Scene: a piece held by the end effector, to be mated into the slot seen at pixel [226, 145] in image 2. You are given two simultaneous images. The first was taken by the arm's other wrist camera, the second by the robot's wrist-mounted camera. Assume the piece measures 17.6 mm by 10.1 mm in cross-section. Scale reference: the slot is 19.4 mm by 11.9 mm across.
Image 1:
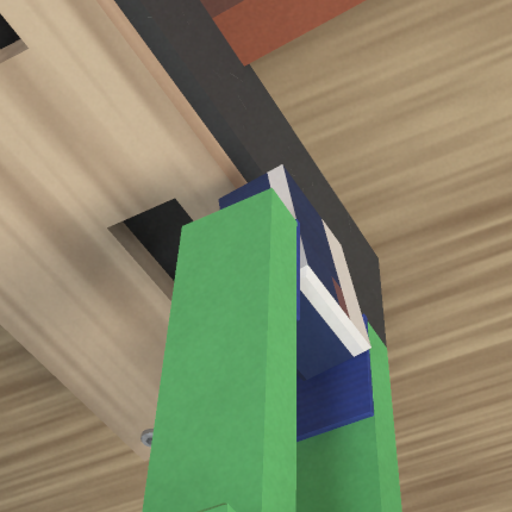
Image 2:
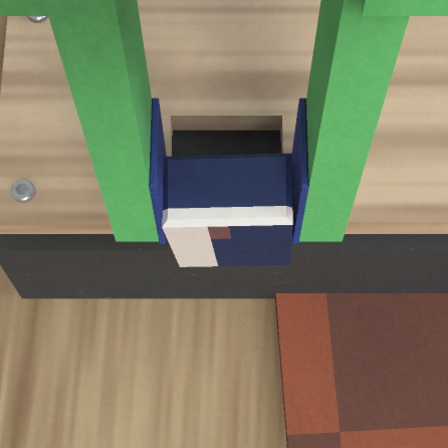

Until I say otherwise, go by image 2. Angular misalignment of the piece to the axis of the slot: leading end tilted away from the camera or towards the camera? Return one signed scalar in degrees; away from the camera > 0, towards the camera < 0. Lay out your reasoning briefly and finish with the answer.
If it were straight, the piece would be seen about 26° from end-on
It's seen about 17° from end-on
Its back end leans 26 - 17 = 9° towards the camera, so its leading end points away from the camera
=> 9

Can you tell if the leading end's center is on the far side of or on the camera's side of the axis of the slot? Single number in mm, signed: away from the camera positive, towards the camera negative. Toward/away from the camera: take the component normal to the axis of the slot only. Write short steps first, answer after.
Image 2: leading end at (235, 236), slot at (226, 145)
Image 1: leading end at (280, 219), slot at (176, 256)
Let g be the gap along the axis, d the offset away from image 2's camera, and s the offset to the right in image 2
s ≈ 1.5 mm
In image 2 it looks -14.2 mm out along the axis: 0.52 g + 0.85 d - 0.01 s = -14.2
In image 1 it looks 13.7 mm across the axis (right is positive): -0.78 d - 0.62 s = 13.7
Solving: g = 3.4 mm, d = -18.8 mm
=> -18.8

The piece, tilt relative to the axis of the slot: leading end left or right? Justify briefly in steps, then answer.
Leading end at (235, 236)
20 mm back along its center line: (227, 193)
If it were straight, that would be at (236, 173)
The difference has a component of 8.5 px left
At about 7.27 px/mm, that's 8.5 / 7.27 = 1.2 mm
Its back end leans asin(1.2 / 20) = 3° that way, so its leading end points right
=> Right

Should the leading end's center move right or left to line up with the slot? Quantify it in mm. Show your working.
Leading end at (235, 236), slot at (226, 145)
Gap along the axis ≈ 3.3 mm
Pushed straight in, it lands at (234, 245)
Its miss has a component of 9.0 px right
Scale that way ≈ 5.96 px/mm
Offset = 9.0 / 5.96 = 1.5 mm
=> Left, 1.5 mm
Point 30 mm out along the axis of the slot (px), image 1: (154, 416)
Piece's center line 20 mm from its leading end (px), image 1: (303, 318)
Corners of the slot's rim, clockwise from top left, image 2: (170, 115), (282, 115), (283, 176), (168, 176)
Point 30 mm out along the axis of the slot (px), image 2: (225, 27)
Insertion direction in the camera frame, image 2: [0.00, 0.30, 0.95]
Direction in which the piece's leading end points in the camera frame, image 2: [0.06, 0.15, 0.99]
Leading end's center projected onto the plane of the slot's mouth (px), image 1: (281, 204)
